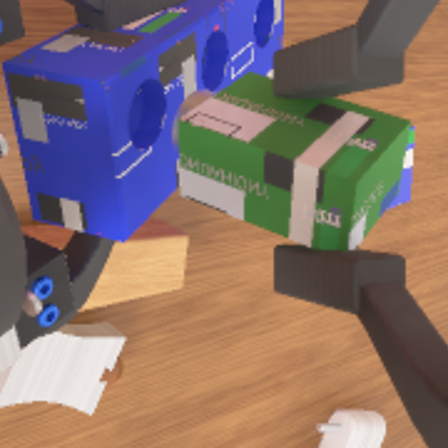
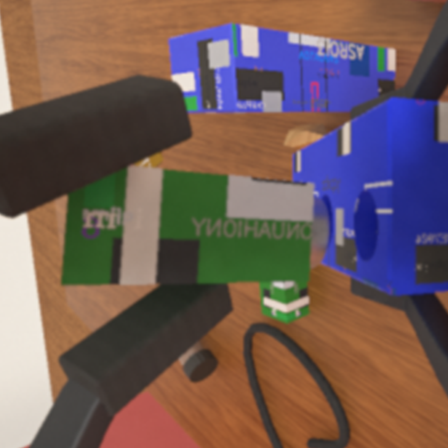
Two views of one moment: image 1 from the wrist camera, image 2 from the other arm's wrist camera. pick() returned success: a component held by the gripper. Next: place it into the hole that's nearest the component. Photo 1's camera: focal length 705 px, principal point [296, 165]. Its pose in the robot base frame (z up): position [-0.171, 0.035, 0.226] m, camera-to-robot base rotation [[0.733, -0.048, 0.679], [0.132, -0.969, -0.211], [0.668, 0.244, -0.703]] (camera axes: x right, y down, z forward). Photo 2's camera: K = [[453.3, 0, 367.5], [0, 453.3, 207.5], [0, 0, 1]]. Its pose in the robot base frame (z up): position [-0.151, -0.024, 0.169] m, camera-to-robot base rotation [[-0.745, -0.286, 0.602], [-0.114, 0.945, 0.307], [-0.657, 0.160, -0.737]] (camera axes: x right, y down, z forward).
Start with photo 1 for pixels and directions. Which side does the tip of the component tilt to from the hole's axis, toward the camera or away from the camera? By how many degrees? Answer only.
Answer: Away, 6 deg

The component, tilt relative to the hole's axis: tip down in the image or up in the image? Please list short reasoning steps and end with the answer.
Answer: Tip at [192, 123]
30 mm back along its center line: [323, 168]
If it were straight, that would be at [333, 149]
The difference has a component of 20.4 px down in the image
At about 5.24 px/mm, that's 20.4 / 5.24 = 3.9 mm
Its back end leans asin(3.9 / 30) = 7° that way, so its tip points up in the image
Answer: Up

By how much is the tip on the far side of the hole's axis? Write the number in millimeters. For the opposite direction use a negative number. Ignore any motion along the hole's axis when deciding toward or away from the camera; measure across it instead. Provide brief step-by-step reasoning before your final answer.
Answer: Photo 1: tip at [192, 123], hole at [148, 114]
Photo 2: tip at [315, 231], hole at [364, 225]
Let g be the gap along the axis, d the offset away from photo 1's camera, and s the offset downward in photo 1
s ≈ 0.1 mm
In photo 1 it looks 9.0 mm out along the axis: 0.88 g + 0.48 d = 9.0
In photo 2 it looks 1.1 mm across the axis (down is positive): -0.53 d - 0.85 s = 1.1
Solving: g = 11.4 mm, d = -2.2 mm
Answer: -2.2
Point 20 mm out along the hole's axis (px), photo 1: [234, 130]
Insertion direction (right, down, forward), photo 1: [-0.94, -0.19, 0.28]
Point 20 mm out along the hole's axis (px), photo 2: [271, 227]
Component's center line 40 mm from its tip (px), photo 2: [84, 222]
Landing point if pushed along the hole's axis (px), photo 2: [367, 230]
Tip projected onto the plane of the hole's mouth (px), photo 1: [143, 113]

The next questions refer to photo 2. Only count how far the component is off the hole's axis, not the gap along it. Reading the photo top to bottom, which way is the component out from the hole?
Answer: Toward the bottom

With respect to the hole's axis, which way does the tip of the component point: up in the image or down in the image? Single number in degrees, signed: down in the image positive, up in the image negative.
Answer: 3
